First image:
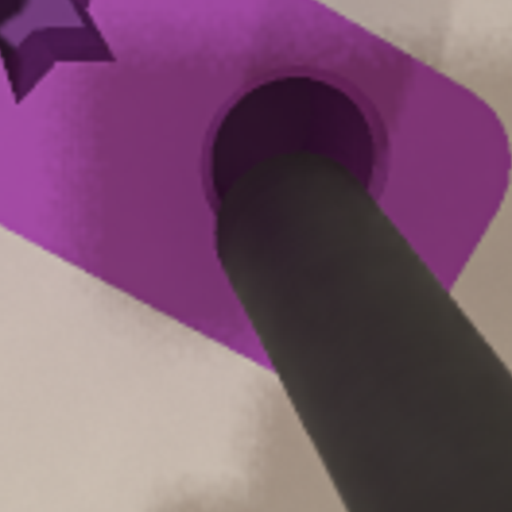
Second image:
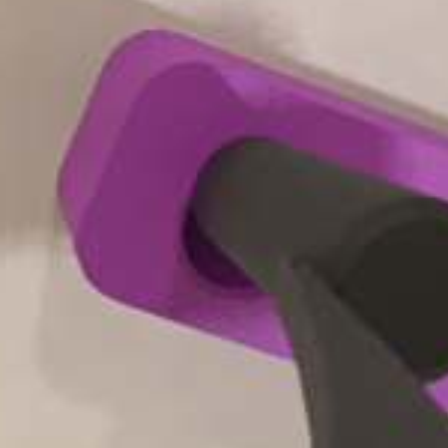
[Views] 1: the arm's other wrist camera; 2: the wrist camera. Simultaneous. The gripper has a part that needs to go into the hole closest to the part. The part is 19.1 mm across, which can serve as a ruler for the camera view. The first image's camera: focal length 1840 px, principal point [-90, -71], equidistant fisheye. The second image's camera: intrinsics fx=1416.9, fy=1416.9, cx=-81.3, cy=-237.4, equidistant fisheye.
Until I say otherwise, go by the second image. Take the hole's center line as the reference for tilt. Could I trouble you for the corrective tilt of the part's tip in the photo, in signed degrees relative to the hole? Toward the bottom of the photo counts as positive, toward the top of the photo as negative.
-8°
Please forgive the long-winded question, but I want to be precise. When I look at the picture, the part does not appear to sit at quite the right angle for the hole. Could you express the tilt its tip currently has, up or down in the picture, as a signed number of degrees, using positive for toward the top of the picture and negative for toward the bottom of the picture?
-8°
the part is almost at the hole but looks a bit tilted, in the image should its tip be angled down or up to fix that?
its tip should be angled up.
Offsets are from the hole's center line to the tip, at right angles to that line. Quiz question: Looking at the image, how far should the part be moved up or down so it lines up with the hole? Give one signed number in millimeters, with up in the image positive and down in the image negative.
-7 mm
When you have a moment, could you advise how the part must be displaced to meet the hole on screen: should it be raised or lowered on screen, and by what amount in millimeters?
Lowered, 7 mm
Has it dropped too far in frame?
No
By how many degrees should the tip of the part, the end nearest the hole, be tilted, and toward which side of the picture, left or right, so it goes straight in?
2° to the left
